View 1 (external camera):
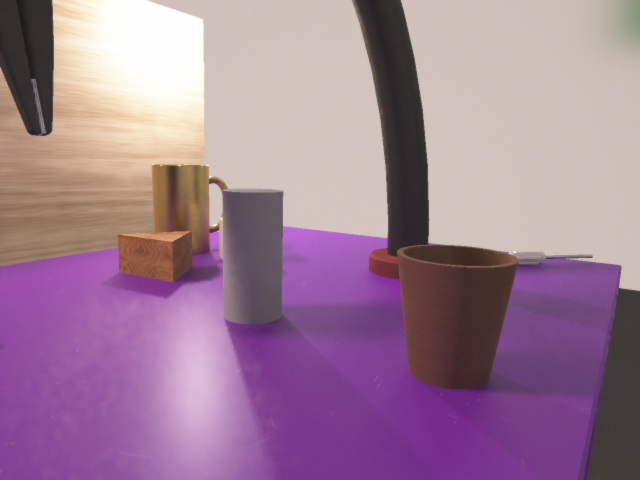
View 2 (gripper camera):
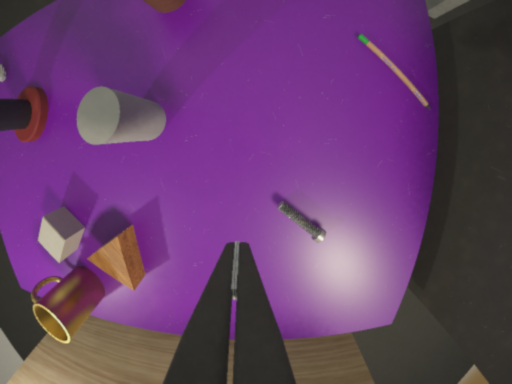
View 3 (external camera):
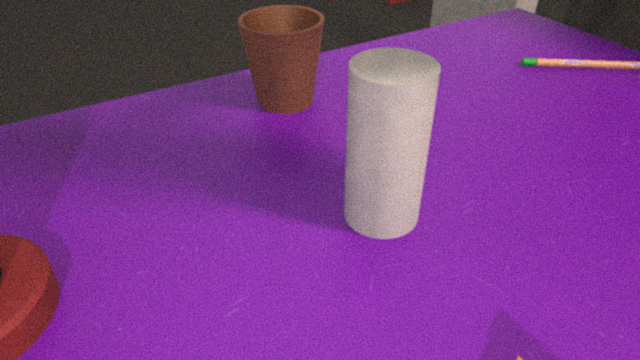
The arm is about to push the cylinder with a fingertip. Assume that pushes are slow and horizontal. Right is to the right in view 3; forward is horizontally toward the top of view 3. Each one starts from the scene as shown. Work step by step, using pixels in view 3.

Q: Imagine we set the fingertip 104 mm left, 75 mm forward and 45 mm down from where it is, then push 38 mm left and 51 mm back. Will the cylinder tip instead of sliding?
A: Center of mass: (386, 147)
Path: (445, 36) to (394, 71)
The push is 94 mm up, and the edge of the base is 24 mm past the center of mass.
Tipping takes table friction over about 0.3, and most tables have more.
Answer: Yes

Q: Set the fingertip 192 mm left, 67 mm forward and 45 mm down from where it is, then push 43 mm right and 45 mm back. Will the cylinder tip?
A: Center of mass: (386, 147)
Path: (304, 43) to (382, 74)
The push is 93 mm up, and the edge of the base is 24 mm past the center of mass.
Tipping takes table friction over about 0.3, and most tables have more.
Answer: Yes.
